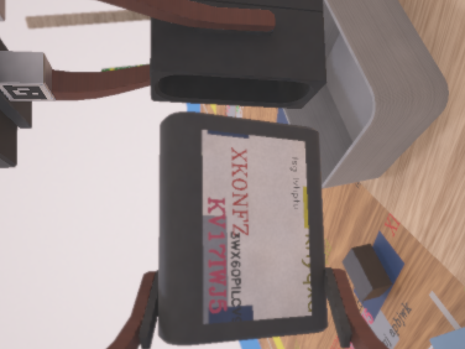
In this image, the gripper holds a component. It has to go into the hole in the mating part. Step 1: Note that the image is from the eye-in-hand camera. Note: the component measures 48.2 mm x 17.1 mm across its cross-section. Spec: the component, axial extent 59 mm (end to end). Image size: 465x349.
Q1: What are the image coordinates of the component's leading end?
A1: [242, 127]
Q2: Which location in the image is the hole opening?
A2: [235, 92]
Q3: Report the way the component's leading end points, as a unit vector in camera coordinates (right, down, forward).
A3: [-0.02, -0.99, 0.13]
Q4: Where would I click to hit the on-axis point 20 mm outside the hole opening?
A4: [236, 151]
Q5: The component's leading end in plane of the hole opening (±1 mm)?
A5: No
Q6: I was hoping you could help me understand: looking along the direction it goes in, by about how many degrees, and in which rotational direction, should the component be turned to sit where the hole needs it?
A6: 13° counterclockwise
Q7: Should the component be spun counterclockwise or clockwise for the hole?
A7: Counterclockwise
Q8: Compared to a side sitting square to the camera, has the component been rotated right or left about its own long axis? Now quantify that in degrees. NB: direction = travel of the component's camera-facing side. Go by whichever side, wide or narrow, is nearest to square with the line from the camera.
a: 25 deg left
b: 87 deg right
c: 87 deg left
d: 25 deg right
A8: d
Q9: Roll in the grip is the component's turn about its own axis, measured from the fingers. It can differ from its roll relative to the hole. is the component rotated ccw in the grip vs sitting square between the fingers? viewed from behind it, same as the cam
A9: no
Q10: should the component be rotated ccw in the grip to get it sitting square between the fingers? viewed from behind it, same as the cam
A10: yes
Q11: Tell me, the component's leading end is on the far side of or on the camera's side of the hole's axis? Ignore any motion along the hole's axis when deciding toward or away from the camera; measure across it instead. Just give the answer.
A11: Camera's side
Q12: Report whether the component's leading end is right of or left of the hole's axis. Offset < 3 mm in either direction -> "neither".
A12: neither
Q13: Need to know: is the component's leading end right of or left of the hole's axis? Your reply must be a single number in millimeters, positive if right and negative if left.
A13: 2.1
